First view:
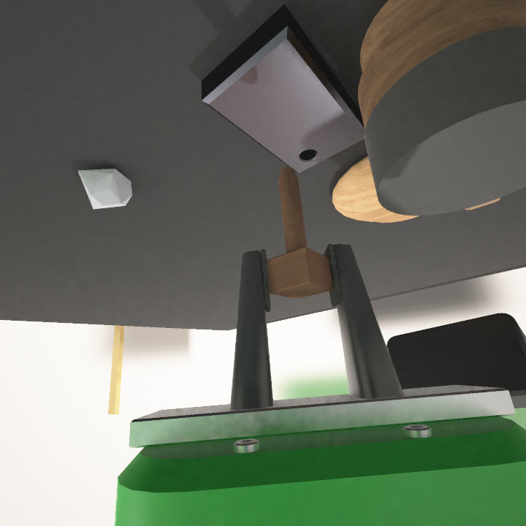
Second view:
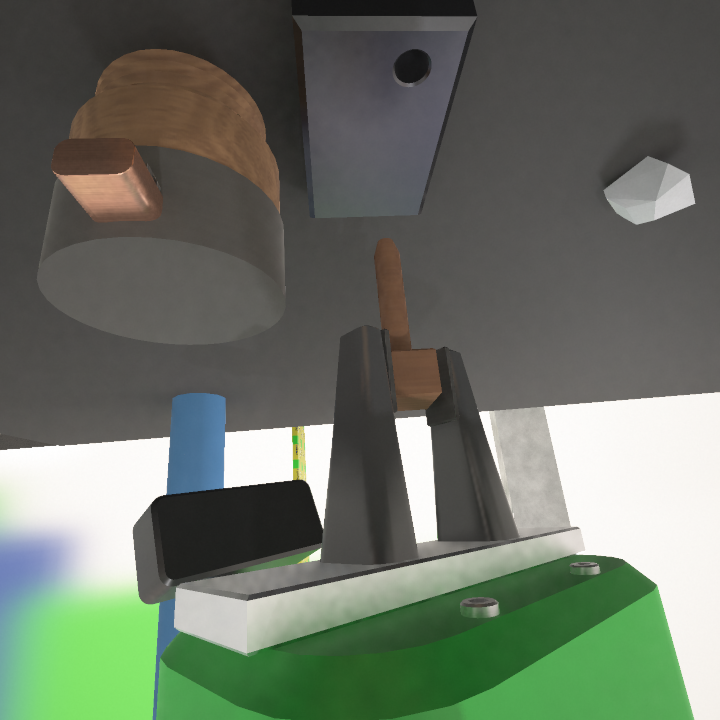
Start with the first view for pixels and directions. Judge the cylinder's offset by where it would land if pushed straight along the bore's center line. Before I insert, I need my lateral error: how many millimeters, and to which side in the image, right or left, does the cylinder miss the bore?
9 mm, left

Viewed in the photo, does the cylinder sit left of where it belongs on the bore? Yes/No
Yes

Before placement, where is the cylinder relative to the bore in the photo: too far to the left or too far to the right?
It's too far to the left.

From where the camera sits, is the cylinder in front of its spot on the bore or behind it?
in front
